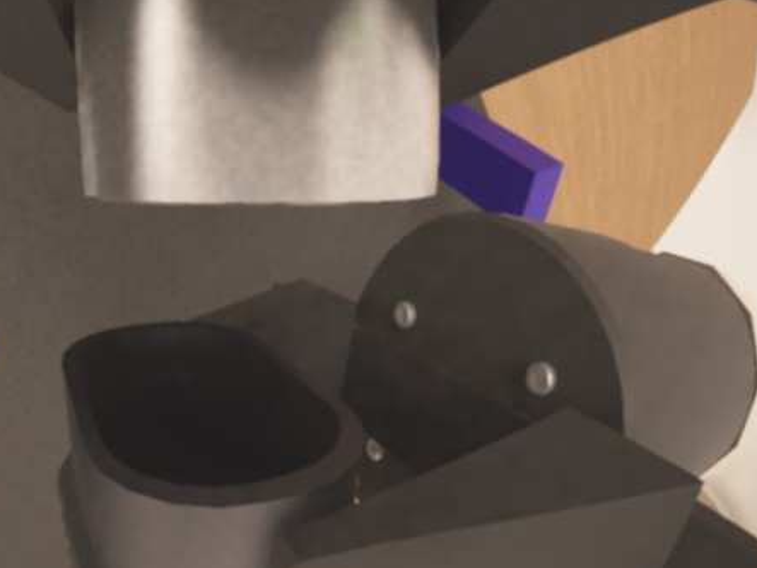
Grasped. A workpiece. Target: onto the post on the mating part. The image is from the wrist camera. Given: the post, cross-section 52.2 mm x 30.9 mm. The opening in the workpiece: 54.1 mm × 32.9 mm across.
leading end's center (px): x=250, y=173
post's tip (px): x=191, y=383
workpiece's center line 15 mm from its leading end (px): x=246, y=55
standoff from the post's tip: 26 mm
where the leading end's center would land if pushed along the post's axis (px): x=246, y=368
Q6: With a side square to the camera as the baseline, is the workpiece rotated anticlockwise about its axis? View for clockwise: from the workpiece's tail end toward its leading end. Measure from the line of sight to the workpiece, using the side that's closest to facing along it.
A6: yes
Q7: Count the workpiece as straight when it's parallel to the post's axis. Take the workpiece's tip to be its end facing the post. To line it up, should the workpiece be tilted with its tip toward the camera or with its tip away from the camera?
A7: Tilt it 2° with its tip toward the camera.
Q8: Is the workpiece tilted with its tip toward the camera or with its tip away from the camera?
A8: It's tilted 2° with its tip away from the camera.
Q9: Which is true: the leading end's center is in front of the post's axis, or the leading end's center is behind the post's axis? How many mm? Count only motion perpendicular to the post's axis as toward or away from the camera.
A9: behind, 5 mm
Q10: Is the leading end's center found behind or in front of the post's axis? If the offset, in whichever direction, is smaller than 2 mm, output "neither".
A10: behind
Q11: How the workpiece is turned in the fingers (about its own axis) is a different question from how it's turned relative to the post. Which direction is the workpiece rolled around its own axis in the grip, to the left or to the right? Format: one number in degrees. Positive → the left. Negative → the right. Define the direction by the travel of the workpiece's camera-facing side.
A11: 0
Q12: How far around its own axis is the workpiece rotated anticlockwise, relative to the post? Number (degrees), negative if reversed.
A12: -20
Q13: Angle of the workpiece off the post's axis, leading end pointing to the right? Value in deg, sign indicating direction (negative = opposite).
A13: 1
